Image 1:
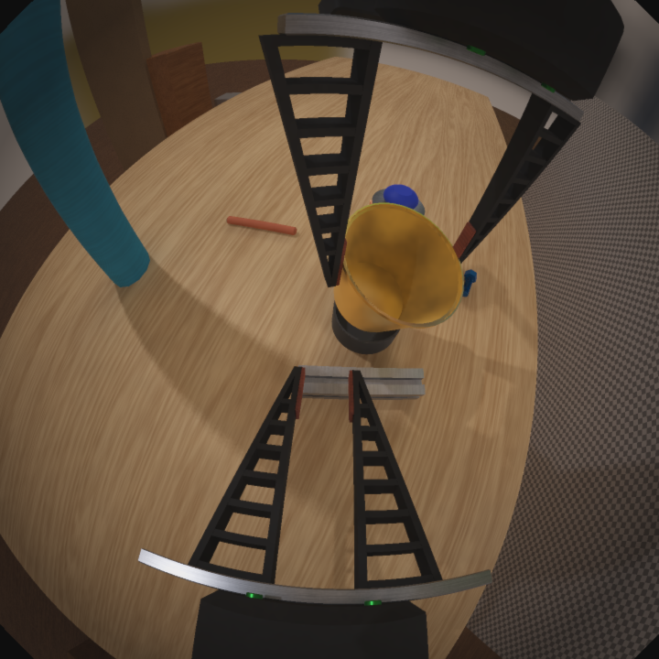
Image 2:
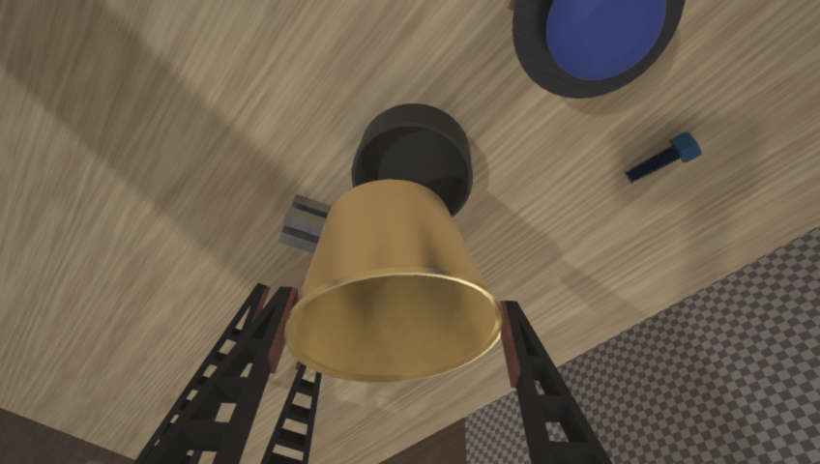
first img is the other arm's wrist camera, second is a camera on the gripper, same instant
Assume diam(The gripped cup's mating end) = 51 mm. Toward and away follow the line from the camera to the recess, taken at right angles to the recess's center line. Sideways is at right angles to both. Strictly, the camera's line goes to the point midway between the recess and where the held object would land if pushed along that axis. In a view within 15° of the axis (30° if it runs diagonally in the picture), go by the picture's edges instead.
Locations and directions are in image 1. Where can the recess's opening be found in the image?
(369, 309)
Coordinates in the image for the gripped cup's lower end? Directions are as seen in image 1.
(370, 295)
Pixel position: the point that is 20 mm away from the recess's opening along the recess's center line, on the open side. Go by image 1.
(374, 295)
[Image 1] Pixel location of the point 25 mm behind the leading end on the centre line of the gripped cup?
(386, 279)
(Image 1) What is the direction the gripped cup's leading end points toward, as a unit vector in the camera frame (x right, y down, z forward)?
[-0.27, 0.27, 0.92]
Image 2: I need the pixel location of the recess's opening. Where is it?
(411, 180)
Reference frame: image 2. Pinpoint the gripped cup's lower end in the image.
(388, 225)
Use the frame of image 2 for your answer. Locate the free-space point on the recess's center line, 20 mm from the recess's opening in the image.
(408, 203)
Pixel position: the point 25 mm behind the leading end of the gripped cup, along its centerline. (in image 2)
(392, 274)
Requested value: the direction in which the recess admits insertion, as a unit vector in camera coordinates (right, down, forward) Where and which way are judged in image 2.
[0.06, -0.58, 0.81]
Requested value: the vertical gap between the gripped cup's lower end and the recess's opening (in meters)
0.0308
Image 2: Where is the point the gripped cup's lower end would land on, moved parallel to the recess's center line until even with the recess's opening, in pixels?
(395, 188)
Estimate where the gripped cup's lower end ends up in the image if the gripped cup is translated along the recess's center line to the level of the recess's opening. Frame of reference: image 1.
(363, 316)
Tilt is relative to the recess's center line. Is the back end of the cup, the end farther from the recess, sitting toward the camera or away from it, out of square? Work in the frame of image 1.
Toward the camera
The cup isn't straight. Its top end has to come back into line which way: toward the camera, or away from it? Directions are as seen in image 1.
away
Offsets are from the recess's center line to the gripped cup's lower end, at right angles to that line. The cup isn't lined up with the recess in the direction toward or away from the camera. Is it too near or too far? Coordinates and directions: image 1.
Too near
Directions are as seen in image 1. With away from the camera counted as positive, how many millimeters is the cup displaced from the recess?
-8.4 mm
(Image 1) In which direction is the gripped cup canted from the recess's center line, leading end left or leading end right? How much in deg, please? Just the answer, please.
14° left
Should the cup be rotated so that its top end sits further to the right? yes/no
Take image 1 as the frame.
no
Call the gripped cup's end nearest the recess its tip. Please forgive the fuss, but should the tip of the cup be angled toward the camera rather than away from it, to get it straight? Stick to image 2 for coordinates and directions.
No
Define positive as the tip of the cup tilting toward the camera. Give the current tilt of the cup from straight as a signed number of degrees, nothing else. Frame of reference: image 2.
11
